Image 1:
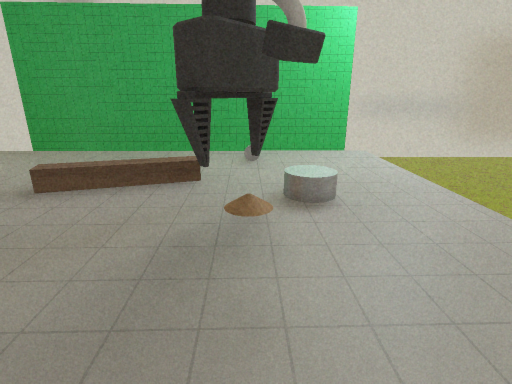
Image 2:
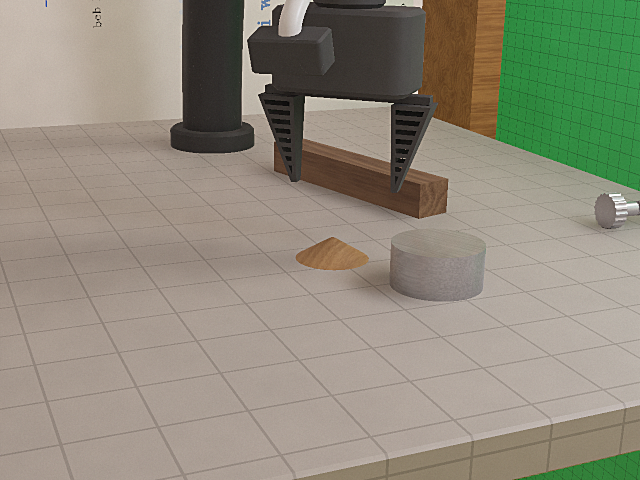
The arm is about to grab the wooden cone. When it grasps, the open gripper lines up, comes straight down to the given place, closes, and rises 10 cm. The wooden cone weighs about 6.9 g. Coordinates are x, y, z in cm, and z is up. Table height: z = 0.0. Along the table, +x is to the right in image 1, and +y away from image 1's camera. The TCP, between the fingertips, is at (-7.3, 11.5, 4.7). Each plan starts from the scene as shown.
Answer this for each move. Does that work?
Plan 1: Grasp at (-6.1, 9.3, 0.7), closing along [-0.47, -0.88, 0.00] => No.
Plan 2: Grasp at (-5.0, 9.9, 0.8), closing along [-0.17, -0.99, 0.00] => No.
